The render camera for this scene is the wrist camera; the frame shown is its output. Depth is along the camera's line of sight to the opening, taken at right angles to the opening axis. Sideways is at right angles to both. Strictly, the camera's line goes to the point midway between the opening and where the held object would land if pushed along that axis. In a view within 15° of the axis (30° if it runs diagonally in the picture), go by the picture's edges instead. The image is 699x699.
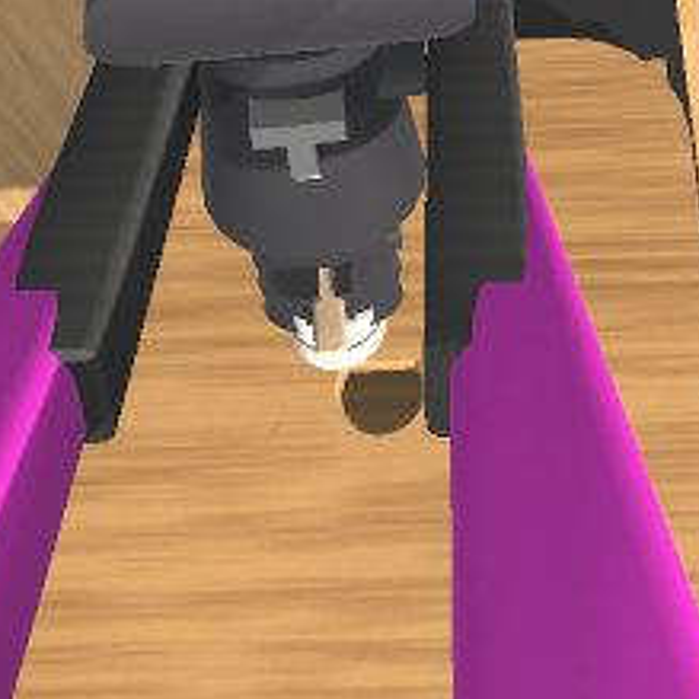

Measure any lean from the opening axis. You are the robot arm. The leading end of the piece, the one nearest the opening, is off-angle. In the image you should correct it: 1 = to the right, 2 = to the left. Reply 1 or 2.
1

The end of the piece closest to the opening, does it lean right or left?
It leans left.

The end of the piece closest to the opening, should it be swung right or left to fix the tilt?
It should be swung right.

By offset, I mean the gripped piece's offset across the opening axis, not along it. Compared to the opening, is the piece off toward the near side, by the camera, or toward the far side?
Toward the near side, 1 mm.

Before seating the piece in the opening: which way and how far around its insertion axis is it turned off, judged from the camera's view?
counterclockwise 6°

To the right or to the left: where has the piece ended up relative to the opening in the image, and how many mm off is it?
To the left, 2 mm

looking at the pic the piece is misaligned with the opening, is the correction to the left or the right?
to the right

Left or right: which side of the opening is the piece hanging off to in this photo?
left

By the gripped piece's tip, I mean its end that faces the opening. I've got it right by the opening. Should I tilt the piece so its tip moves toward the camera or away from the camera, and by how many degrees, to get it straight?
Tip away from the camera, 7°
